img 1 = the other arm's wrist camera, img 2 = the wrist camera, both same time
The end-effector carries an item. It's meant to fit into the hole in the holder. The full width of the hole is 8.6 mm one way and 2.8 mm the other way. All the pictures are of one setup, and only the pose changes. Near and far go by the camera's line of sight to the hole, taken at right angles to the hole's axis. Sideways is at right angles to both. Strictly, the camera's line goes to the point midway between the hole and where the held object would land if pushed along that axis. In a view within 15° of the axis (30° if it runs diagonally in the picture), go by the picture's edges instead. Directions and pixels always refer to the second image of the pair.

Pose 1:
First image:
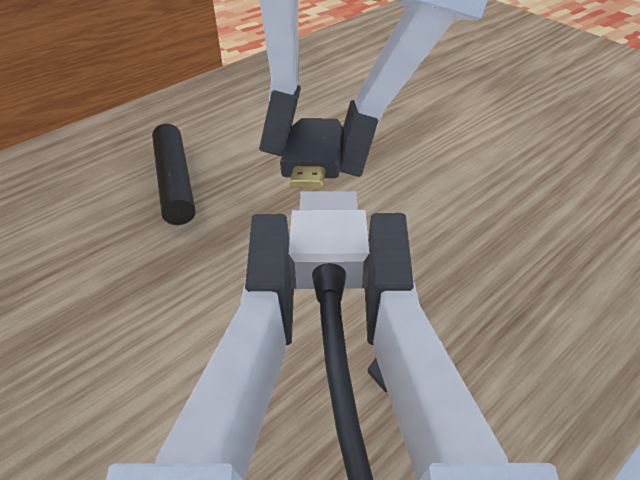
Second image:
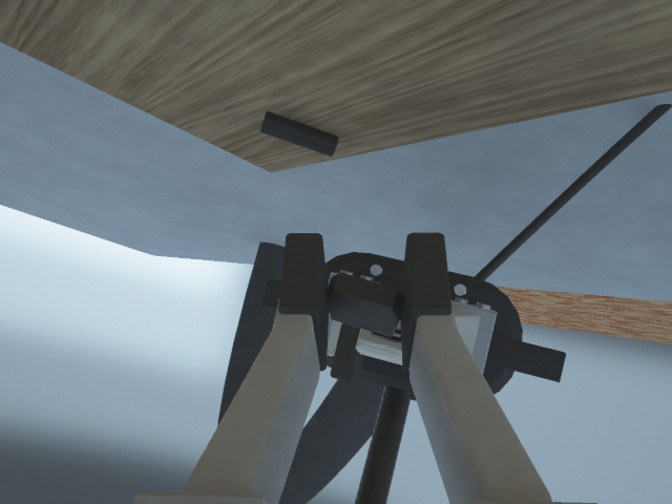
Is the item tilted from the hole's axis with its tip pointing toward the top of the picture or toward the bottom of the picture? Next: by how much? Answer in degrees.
1° down
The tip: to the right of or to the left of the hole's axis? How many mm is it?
5 mm left
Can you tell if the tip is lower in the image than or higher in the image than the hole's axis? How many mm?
1 mm higher
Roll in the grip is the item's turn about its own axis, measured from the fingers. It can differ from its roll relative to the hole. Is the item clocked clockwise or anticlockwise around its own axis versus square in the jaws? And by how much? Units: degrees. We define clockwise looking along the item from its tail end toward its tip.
16° clockwise
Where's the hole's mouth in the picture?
(387, 332)
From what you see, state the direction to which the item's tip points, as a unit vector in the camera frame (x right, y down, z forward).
[0.04, 0.31, 0.95]

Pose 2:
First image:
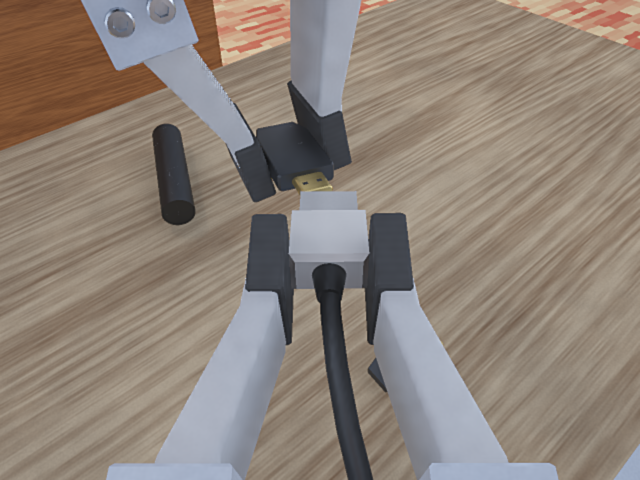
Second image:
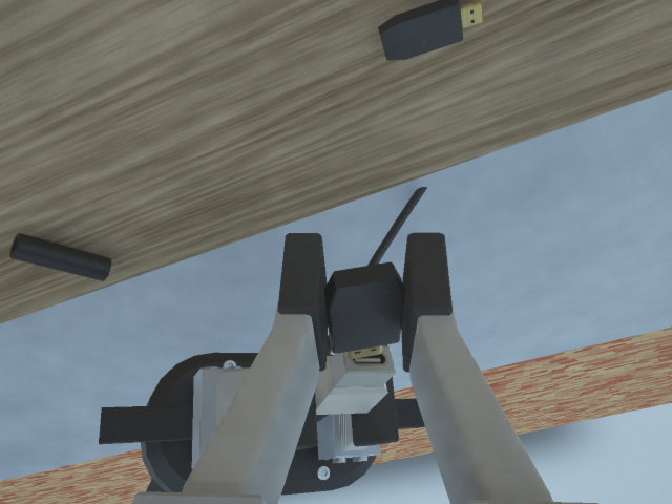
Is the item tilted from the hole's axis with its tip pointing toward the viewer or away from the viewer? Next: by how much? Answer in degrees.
16° away
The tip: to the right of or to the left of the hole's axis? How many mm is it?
2 mm left
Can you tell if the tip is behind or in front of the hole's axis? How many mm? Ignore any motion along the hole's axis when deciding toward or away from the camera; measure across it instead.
2 mm in front
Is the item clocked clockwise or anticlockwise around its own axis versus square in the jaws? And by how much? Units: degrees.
11° anticlockwise
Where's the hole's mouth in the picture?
(369, 358)
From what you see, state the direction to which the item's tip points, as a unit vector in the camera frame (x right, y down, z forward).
[0.04, 0.58, 0.82]

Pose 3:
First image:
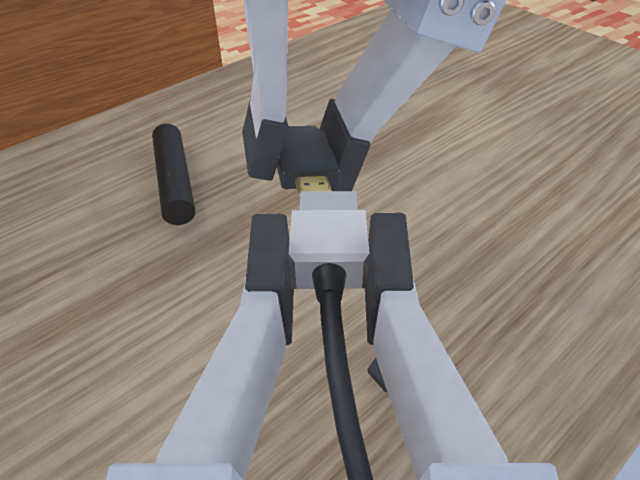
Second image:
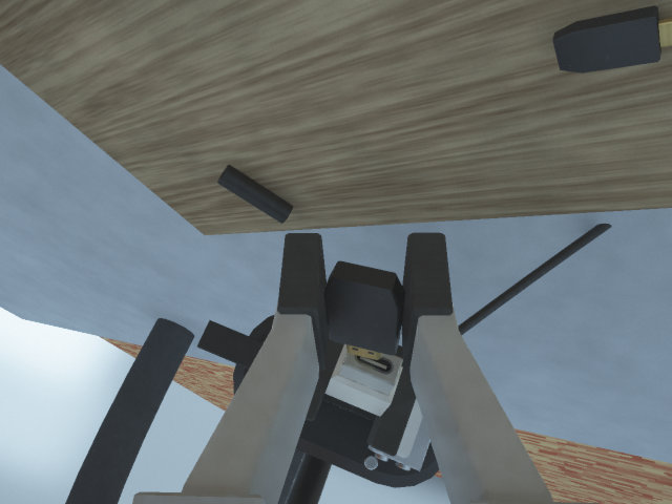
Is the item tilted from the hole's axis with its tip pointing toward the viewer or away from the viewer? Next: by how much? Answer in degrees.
1° toward
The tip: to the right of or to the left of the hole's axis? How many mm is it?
3 mm left
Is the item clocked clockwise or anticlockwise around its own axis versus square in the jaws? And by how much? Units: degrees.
14° clockwise
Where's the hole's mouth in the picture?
(373, 361)
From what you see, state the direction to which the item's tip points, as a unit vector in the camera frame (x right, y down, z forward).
[0.04, 0.58, 0.82]

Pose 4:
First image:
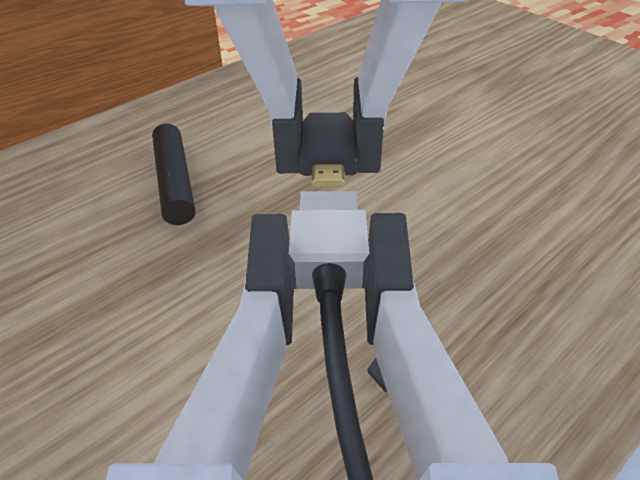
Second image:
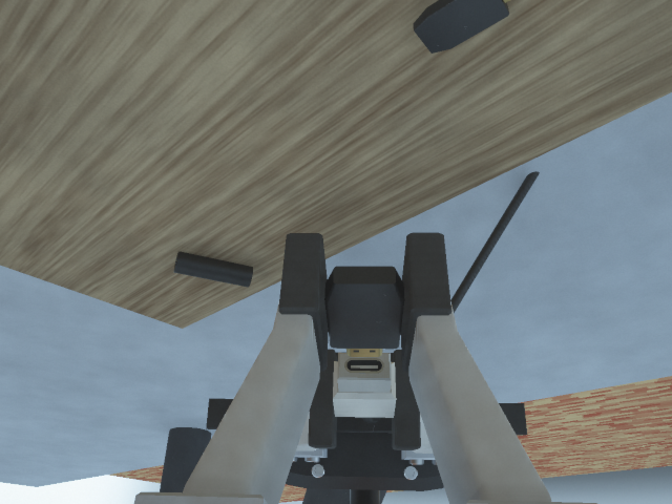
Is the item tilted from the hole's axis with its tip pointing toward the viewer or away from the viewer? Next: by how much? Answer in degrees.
0°
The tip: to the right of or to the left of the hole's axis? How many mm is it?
0 mm
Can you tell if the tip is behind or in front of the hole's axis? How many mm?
0 mm
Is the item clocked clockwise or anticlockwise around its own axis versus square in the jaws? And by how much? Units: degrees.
0°
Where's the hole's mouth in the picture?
(364, 365)
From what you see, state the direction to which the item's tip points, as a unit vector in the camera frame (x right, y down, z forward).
[0.04, 0.58, 0.82]

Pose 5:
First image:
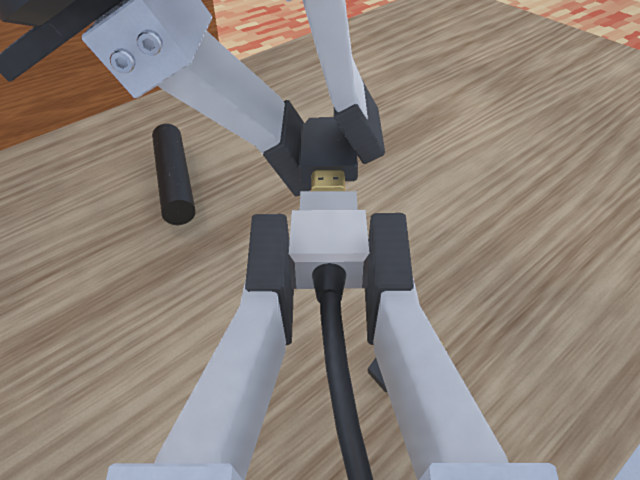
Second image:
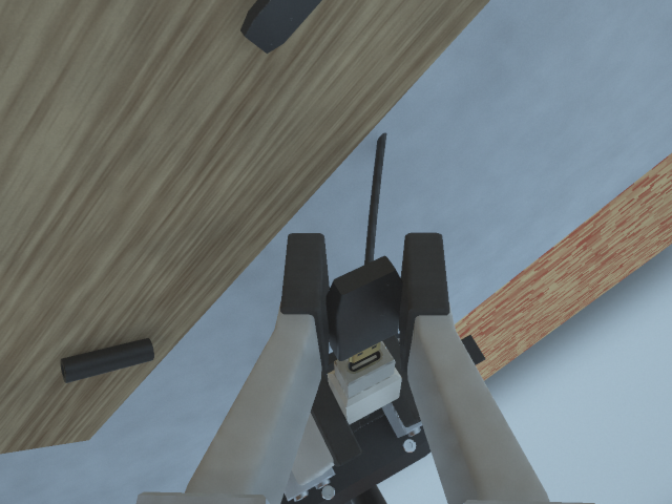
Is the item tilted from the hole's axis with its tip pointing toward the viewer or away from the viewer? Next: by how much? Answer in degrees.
0°
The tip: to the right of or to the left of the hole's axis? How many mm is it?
0 mm
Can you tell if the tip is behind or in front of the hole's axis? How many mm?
0 mm
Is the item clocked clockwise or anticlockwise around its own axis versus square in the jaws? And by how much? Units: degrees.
30° anticlockwise
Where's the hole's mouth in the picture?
(364, 360)
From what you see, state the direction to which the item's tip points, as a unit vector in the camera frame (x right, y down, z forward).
[0.04, 0.58, 0.82]

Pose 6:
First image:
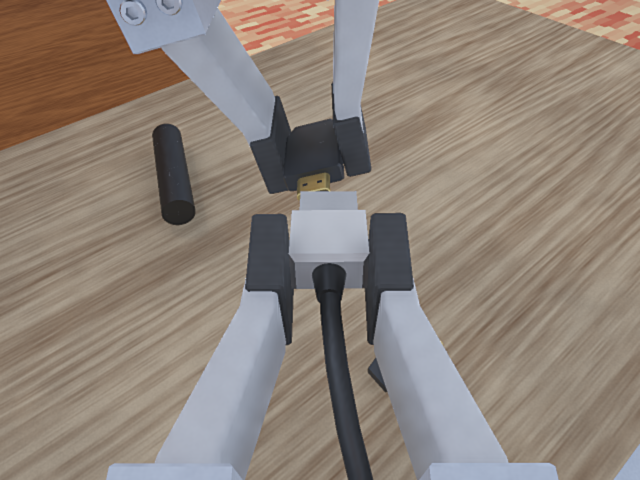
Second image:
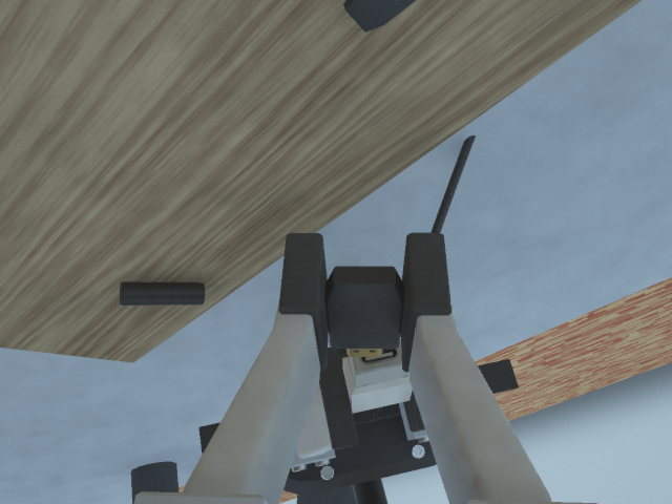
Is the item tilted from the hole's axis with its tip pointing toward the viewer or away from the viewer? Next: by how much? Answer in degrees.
1° toward
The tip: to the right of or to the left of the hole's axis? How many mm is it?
3 mm left
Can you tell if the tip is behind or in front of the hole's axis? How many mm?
1 mm in front
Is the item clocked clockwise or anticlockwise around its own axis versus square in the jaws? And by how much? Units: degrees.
0°
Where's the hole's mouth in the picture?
(379, 354)
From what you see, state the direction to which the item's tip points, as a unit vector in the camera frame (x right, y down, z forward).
[0.04, 0.58, 0.82]
